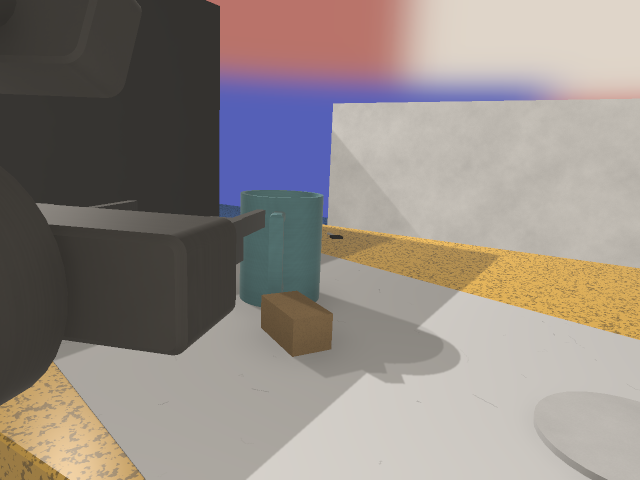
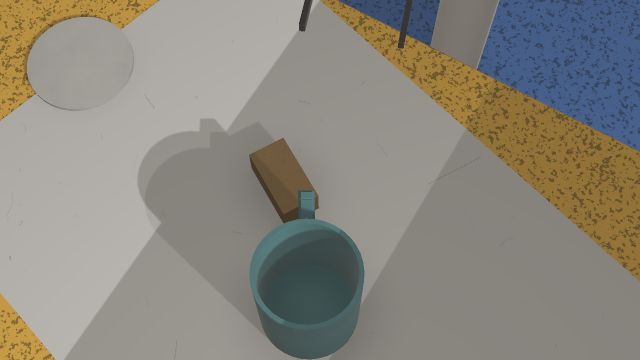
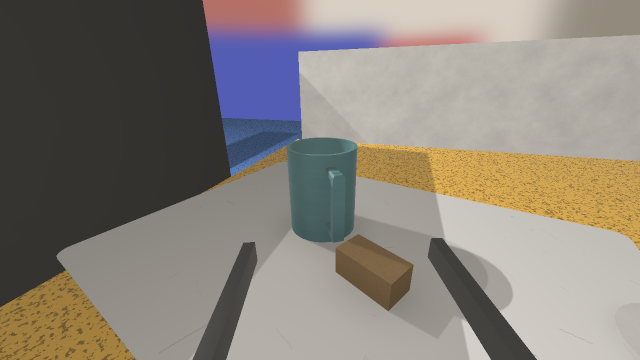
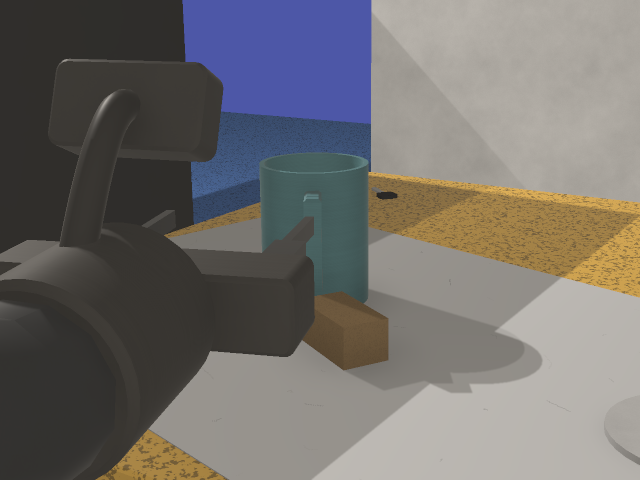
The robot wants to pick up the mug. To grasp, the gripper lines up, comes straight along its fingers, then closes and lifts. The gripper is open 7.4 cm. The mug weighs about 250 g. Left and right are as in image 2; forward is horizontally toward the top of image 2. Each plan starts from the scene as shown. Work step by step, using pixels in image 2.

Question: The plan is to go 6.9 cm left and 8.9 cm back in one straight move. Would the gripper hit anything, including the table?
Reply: Path of the gripper's tip: (351, 37) to (259, 140)
Height above the table: 10.9 cm to 10.9 cm
Nothing is in the way.
Answer: No

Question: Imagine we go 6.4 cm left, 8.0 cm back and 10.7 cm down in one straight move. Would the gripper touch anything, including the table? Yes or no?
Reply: Path of the gripper's tip: (351, 37) to (274, 184)
Height above the table: 10.9 cm to 0.2 cm
After 10.0 cm, the body of the gripper hits the table at (331, 18).
Answer: Yes

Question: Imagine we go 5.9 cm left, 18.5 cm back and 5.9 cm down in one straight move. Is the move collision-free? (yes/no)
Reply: Path of the gripper's tip: (351, 37) to (274, 288)
Height above the table: 10.9 cm to 5.0 cm
After 16.4 cm, a finger hits the mug at (338, 249).
Answer: no
